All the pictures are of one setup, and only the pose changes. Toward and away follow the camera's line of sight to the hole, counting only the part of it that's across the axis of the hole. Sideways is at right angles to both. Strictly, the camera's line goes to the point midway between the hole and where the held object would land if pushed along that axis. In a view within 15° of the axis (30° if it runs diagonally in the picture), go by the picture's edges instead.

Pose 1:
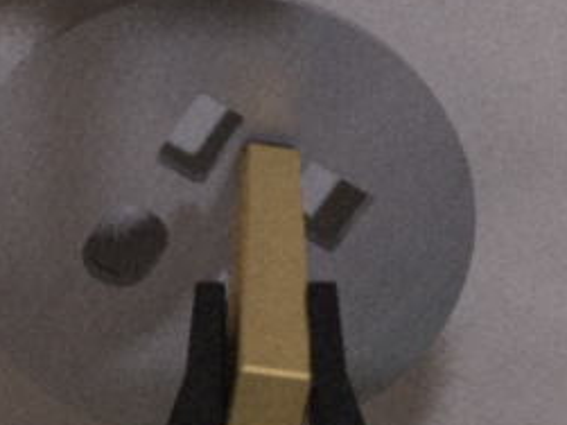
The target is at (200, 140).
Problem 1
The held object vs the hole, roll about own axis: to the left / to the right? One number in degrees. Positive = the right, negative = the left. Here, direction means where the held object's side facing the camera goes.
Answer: -24

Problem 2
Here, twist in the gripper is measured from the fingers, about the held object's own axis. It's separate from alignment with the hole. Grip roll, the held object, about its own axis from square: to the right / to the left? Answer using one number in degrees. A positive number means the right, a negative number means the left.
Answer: 10
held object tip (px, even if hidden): (265, 181)

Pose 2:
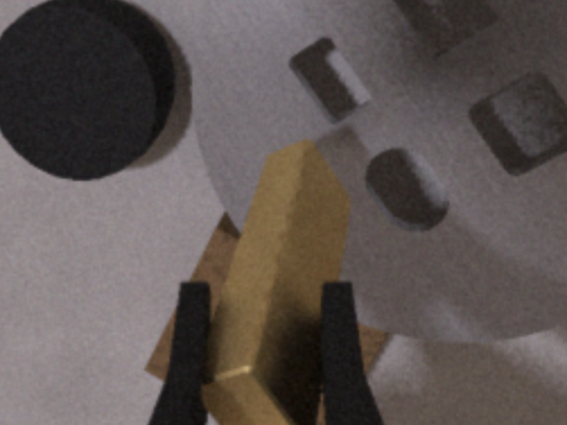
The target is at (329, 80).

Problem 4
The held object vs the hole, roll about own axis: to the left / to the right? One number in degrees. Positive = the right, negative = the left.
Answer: 6

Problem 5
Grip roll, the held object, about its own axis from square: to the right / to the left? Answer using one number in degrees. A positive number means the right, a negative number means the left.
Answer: -33
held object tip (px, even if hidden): (309, 178)

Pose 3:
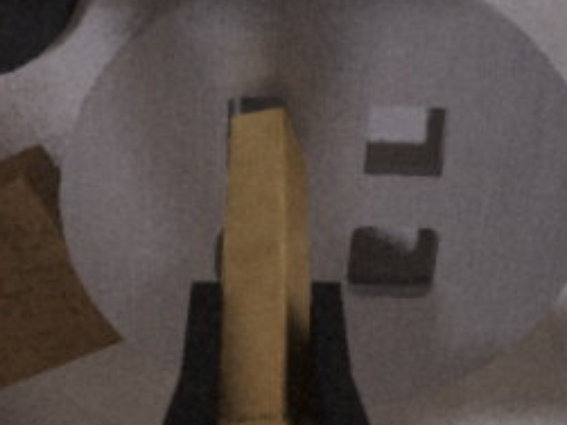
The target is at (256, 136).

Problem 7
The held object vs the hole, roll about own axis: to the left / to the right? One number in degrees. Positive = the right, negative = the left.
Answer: -19

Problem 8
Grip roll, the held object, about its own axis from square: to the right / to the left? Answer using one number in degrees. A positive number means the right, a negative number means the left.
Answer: -16
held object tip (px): (268, 139)

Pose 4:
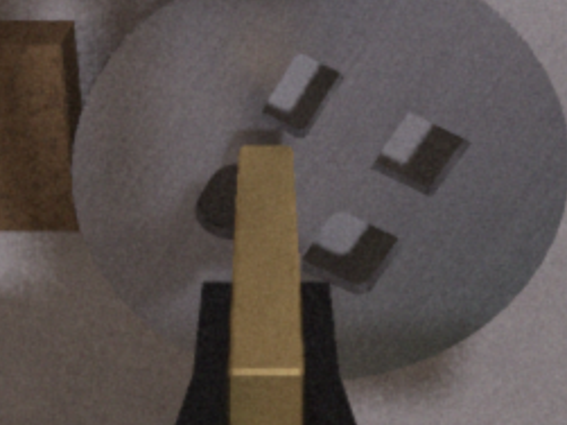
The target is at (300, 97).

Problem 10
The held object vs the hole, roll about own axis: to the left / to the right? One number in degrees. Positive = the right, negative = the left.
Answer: -29

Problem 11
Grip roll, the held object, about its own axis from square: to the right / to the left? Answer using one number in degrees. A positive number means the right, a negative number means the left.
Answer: 0
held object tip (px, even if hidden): (266, 181)
